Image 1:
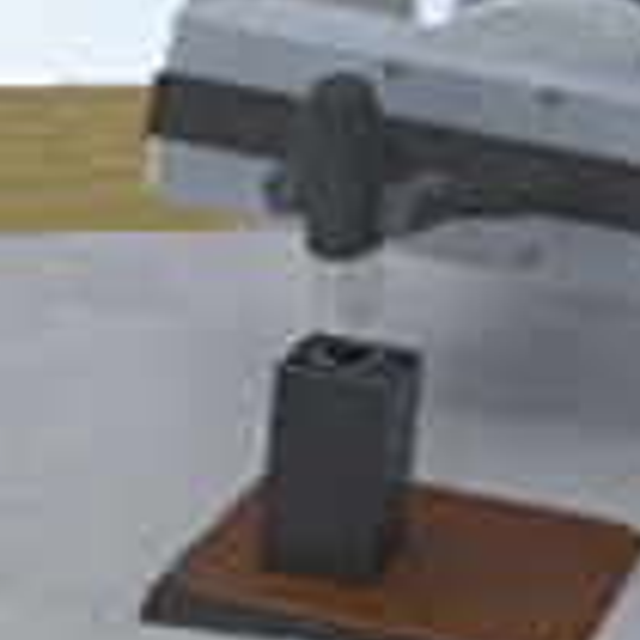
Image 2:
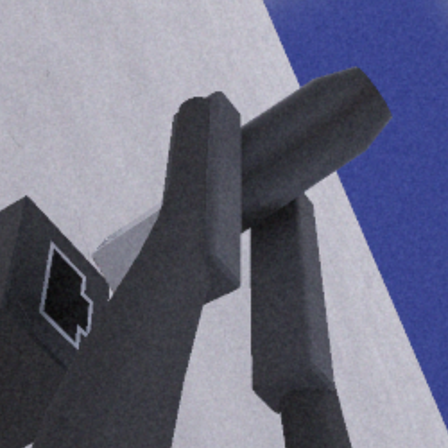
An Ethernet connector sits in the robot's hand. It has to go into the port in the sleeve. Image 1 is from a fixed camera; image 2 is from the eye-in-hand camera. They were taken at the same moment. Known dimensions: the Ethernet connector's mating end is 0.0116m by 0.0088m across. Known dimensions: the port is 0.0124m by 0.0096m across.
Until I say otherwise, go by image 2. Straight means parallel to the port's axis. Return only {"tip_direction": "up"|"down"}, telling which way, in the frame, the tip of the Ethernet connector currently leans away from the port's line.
{"tip_direction": "down"}
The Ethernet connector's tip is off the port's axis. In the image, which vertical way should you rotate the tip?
Up
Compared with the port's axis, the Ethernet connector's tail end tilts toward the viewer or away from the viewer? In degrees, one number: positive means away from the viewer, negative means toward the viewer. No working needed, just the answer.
12
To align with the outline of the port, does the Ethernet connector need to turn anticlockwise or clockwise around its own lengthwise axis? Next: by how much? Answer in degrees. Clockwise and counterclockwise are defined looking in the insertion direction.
anticlockwise, 29°
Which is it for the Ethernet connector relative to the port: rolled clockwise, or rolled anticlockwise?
clockwise
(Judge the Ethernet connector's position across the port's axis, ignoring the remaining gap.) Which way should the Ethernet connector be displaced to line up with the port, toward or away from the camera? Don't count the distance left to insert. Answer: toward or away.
toward
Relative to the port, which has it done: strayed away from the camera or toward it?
away
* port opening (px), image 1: (350, 356)
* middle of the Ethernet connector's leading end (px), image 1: (348, 319)
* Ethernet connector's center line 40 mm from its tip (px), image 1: (341, 117)
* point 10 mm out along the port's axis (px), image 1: (355, 304)
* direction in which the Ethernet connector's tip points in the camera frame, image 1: [0.04, 0.91, 0.42]
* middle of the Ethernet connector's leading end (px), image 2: (108, 267)
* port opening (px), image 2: (63, 293)
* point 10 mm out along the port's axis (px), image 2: (120, 261)
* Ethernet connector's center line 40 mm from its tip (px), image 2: (336, 116)
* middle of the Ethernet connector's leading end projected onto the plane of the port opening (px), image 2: (67, 290)
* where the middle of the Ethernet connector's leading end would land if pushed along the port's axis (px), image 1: (345, 357)
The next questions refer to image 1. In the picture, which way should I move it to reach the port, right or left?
right
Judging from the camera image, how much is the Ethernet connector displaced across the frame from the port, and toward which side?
1 mm toward the left
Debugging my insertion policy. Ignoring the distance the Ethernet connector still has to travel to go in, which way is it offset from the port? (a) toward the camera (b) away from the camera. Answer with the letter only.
a
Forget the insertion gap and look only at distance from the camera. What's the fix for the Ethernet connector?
Move it away from the camera.
